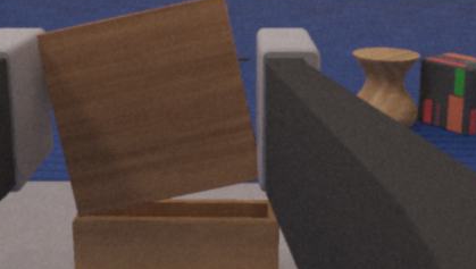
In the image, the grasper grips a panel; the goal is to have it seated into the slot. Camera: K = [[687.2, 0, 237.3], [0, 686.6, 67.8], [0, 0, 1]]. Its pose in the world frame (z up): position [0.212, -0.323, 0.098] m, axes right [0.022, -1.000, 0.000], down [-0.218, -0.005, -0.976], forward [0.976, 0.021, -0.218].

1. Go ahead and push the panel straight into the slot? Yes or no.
No. Tilt the panel's top 11 degrees right and 9 degrees to the near side, pivoting on its bottom. Move the panel 1.2 mm right and 7.3 mm to the far side. Then slide it straight in.
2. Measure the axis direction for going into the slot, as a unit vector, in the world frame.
[0.00, 0.00, -1.00]
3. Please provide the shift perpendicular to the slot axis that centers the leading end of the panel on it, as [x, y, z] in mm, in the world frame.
[7.4, -0.3, 0.0]
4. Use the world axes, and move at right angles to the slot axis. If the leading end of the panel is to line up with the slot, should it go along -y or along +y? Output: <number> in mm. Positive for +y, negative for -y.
-0.3
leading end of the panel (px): (172, 194)
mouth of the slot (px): (178, 209)
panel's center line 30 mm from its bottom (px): (137, 42)
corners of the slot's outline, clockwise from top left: (93, 201), (267, 203), (268, 217), (85, 216)
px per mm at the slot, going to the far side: 2.0
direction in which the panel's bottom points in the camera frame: [0.21, 0.97, 0.07]
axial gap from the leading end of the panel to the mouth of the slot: 6.4 mm
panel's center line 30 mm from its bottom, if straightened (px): (168, 41)
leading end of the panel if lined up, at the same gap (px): (177, 180)
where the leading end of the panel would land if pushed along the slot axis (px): (172, 225)
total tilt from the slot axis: 15 degrees
